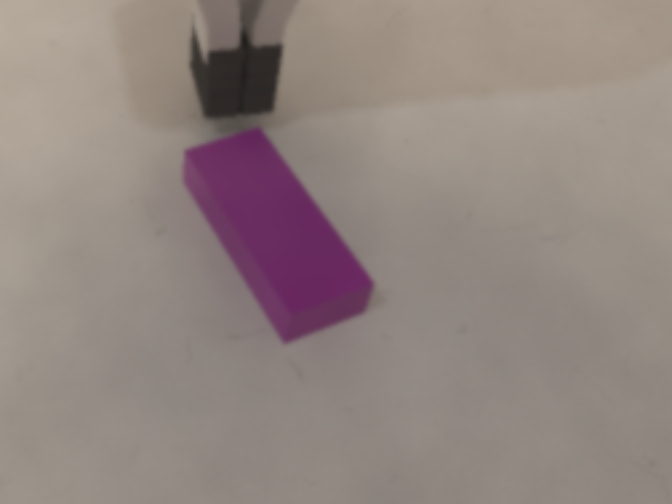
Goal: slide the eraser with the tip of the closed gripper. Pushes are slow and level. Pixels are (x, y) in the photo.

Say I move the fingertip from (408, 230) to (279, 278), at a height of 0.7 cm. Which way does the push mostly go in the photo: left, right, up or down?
left

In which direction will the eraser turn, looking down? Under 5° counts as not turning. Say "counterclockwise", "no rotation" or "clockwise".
clockwise
